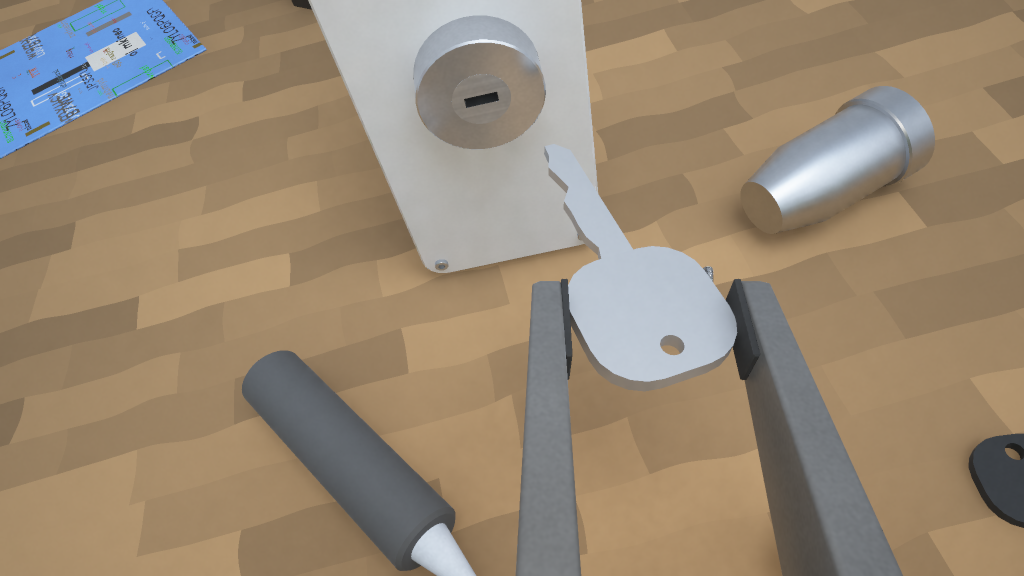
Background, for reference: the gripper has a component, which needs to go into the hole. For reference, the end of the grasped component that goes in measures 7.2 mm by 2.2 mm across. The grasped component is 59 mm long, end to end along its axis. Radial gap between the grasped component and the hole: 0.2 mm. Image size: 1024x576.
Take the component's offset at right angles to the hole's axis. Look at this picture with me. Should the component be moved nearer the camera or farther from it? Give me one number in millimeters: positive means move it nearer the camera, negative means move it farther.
+5 mm

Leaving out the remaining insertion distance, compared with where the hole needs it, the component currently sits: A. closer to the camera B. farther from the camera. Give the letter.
B

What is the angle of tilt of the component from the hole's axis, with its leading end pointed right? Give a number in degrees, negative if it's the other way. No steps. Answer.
-12

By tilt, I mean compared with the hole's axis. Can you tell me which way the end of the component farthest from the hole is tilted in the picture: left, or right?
Right

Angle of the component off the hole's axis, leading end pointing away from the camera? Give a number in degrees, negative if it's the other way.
-2

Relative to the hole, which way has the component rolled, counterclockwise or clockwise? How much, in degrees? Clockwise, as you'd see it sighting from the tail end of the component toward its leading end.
Clockwise, 9°

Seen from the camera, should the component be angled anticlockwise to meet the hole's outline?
Yes
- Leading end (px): (549, 149)
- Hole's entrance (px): (481, 99)
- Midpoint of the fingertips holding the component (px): (647, 292)
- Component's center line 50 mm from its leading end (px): (659, 331)
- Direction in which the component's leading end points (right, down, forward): [-0.35, -0.74, 0.57]

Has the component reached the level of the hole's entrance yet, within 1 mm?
No
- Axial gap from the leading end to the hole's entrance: 14 mm
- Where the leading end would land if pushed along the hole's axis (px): (538, 107)
